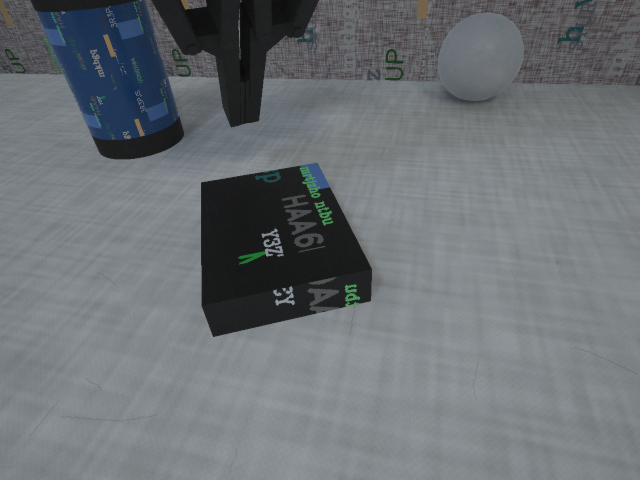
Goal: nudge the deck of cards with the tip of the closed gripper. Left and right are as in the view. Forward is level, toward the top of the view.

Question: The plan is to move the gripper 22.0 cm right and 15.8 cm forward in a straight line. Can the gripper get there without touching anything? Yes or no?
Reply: No
